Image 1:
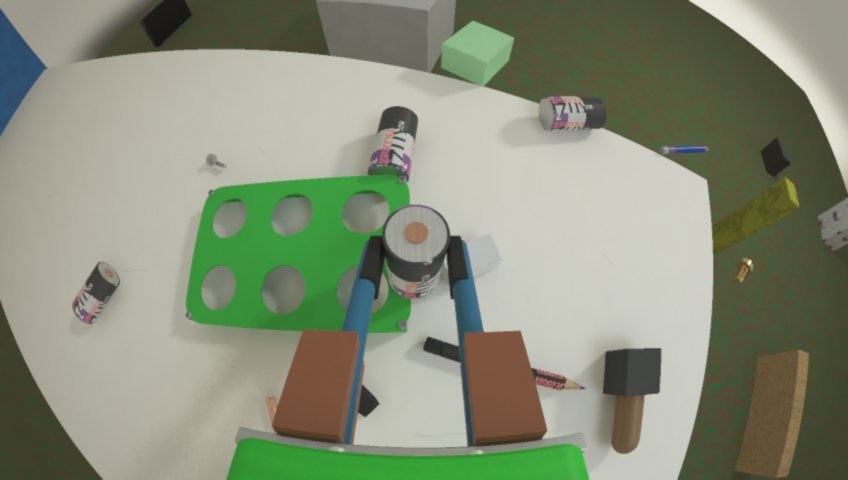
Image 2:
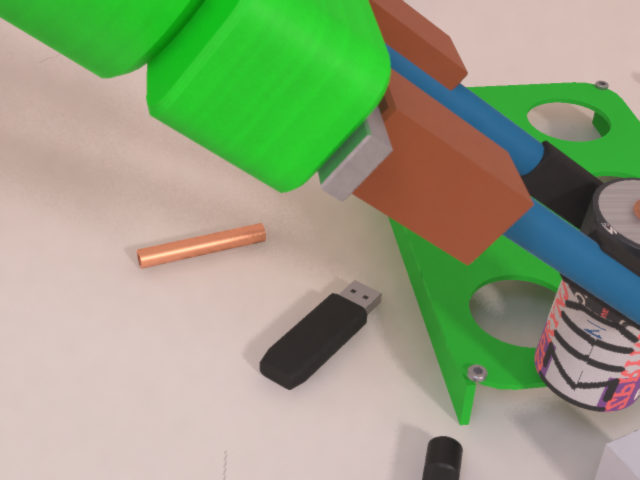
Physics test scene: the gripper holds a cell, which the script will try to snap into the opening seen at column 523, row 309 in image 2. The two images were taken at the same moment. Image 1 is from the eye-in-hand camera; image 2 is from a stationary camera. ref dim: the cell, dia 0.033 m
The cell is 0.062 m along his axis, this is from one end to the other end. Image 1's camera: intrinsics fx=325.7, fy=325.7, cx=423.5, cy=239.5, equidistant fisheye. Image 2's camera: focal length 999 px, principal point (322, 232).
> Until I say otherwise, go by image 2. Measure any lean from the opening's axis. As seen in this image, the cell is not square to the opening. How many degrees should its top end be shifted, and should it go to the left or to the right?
5 degrees, to the left
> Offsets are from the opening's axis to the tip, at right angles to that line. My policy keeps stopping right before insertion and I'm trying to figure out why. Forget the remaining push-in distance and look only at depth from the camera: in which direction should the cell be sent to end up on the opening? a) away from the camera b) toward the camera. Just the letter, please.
a
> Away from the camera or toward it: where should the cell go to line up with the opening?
Away from it
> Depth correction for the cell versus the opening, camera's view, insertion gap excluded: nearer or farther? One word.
farther
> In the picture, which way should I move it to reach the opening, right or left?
left
